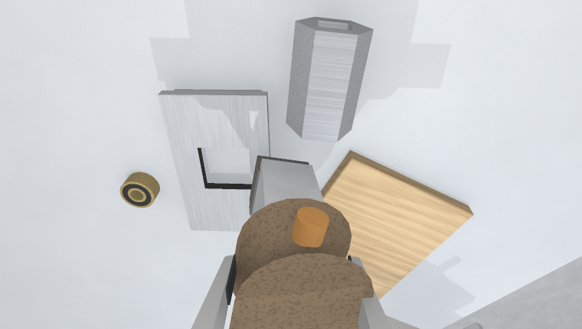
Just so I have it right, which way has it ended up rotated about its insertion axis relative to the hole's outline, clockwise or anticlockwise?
Clockwise
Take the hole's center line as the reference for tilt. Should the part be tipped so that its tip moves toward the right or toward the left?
Its tip should move toward the right.
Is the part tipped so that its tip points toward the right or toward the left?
Its tip points toward the left.
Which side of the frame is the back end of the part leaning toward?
Right
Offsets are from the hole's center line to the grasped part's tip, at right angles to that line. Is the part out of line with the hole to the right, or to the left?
right
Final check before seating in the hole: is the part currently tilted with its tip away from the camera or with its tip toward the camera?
It is tilted with its tip 6.0° away from the camera.
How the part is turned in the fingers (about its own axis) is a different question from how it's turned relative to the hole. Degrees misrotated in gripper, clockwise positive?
+11.9°
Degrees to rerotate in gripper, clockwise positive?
-11.9°
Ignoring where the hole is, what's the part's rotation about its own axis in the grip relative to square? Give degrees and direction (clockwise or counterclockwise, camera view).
11.9° clockwise
